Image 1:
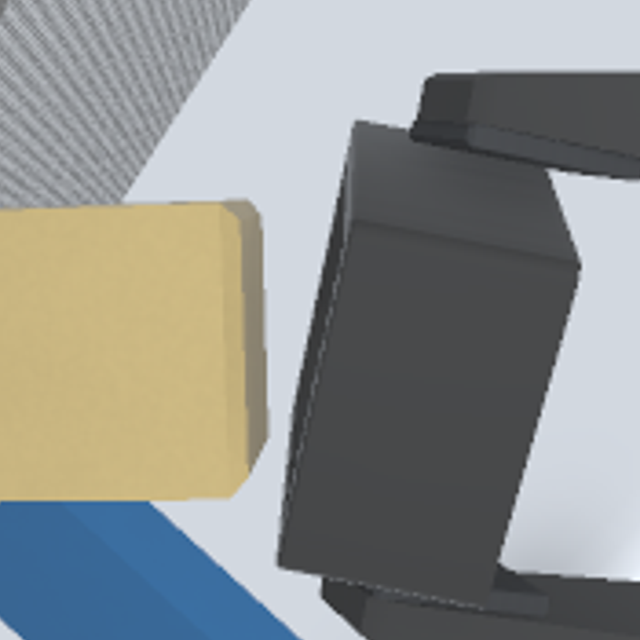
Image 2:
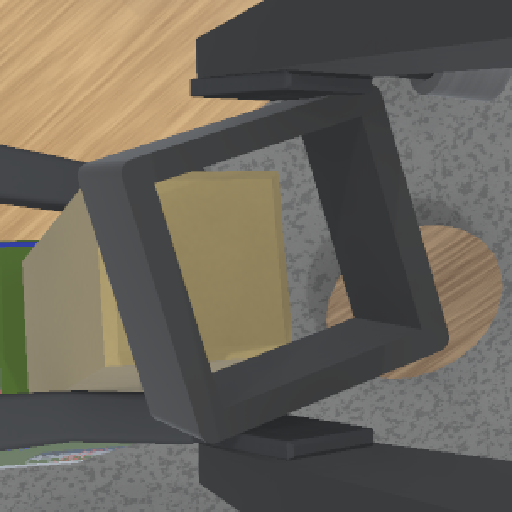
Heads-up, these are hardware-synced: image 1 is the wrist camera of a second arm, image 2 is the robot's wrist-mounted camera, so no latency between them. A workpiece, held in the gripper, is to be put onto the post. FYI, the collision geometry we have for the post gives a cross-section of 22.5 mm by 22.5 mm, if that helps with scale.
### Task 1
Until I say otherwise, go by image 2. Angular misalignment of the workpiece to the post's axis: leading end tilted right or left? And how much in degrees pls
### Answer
left, 6 degrees

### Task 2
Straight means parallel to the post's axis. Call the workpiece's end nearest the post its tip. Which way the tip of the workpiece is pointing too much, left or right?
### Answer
It points too much to the left.

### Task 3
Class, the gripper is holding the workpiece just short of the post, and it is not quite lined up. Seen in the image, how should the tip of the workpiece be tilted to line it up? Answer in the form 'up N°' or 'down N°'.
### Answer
down 12°

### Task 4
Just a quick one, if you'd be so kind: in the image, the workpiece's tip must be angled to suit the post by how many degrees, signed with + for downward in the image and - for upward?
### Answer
+12°

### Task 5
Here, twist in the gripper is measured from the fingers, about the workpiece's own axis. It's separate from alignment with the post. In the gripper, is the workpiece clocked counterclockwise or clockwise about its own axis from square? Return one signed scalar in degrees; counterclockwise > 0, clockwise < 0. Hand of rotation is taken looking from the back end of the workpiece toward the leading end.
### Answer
17

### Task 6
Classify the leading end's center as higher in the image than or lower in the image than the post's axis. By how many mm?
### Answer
0 mm

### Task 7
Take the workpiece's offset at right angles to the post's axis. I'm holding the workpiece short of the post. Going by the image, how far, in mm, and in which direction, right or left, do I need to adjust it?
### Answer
3 mm, left

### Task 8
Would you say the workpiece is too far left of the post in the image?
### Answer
No

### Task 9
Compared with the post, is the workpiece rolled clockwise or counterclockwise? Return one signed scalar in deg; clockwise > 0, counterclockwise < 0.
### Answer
-17

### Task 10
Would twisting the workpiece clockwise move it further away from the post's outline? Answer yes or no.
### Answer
No

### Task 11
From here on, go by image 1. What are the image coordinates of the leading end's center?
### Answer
[316, 331]

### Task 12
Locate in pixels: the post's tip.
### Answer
[255, 337]

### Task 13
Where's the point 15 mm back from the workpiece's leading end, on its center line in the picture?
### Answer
[492, 365]

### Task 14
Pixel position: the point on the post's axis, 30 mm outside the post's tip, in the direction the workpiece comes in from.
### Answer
[628, 329]

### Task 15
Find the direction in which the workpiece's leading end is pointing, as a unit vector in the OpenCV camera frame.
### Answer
[-0.98, -0.19, 0.02]

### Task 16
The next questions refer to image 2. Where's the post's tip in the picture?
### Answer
[197, 262]

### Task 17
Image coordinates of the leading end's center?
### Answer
[235, 253]

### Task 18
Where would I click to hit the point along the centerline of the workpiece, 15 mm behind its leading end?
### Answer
[286, 258]

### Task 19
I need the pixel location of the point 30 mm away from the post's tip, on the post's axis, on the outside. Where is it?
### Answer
[275, 207]

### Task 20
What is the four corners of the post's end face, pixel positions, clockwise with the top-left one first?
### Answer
[108, 180], [271, 179], [285, 343], [118, 352]

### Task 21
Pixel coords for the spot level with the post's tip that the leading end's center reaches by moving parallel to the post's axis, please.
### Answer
[223, 261]

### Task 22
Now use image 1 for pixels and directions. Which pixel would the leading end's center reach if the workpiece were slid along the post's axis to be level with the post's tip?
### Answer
[258, 332]

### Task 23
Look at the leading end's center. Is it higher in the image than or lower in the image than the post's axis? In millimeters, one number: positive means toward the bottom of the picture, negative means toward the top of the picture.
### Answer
0

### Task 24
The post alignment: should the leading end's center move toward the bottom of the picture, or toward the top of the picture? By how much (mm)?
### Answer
0 mm

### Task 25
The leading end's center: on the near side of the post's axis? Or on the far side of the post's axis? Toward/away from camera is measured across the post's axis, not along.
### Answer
far side
